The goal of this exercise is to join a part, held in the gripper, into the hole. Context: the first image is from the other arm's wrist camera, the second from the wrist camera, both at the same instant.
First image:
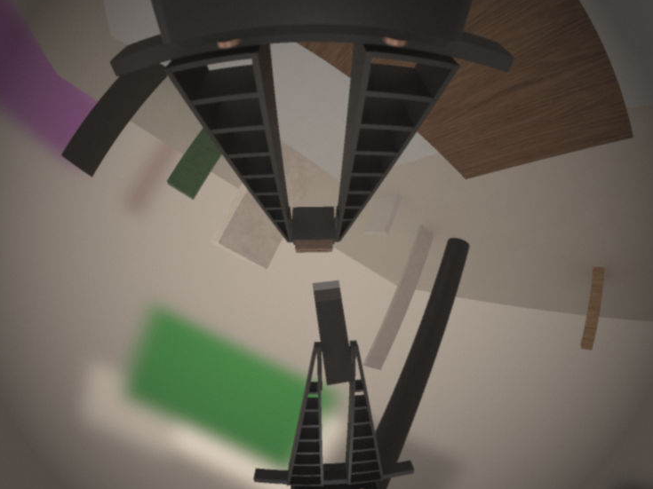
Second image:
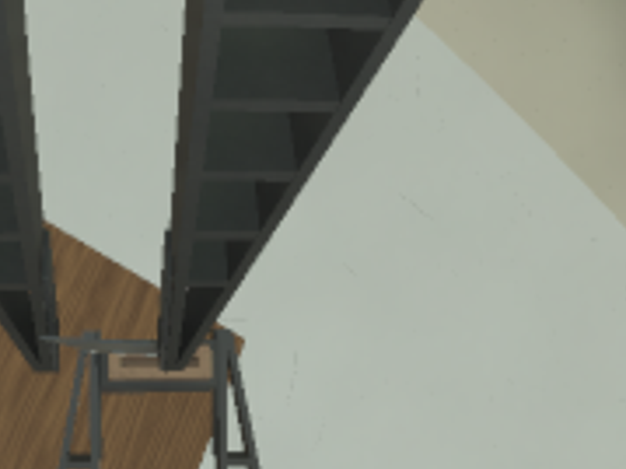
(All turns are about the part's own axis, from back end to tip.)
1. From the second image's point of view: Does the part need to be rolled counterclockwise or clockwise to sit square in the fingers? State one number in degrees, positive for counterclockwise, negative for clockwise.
4.1
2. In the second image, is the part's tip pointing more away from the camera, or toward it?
away
